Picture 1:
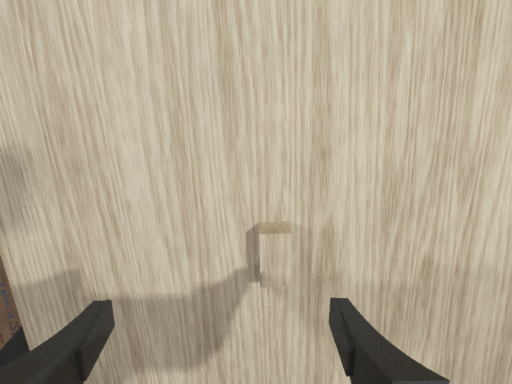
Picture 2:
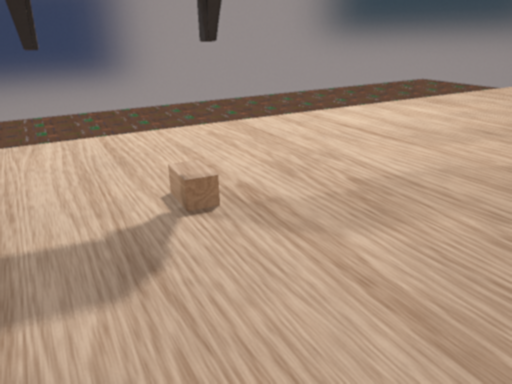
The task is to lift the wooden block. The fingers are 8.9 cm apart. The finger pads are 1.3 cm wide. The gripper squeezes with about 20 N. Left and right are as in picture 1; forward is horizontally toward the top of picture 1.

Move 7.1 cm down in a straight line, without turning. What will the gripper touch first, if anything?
Nothing
